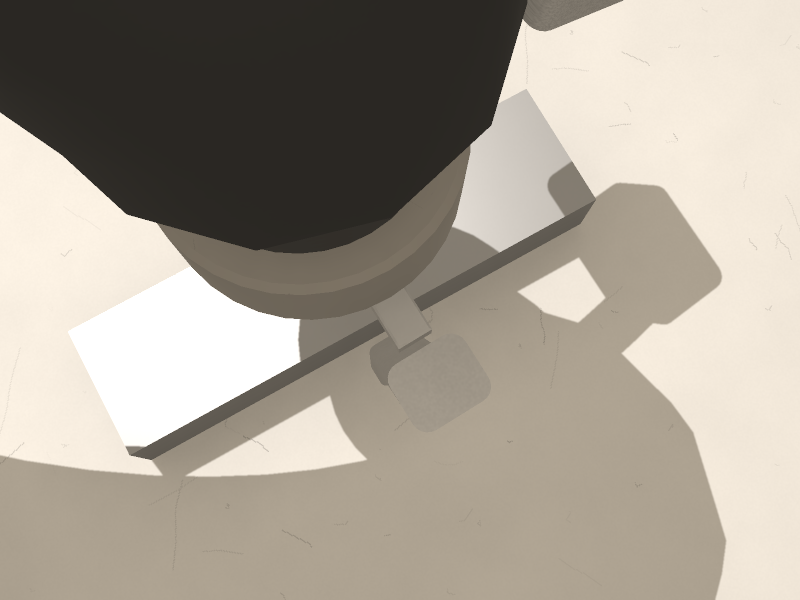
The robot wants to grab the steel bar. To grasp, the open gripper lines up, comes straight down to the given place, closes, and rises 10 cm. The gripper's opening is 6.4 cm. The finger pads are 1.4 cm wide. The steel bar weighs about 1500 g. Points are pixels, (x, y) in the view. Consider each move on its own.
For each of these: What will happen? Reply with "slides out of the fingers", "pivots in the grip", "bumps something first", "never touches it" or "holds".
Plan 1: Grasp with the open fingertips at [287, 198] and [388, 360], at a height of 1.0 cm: holds
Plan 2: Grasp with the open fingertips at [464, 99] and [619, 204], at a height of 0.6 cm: slides out of the fingers
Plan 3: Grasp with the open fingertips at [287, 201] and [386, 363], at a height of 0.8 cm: holds
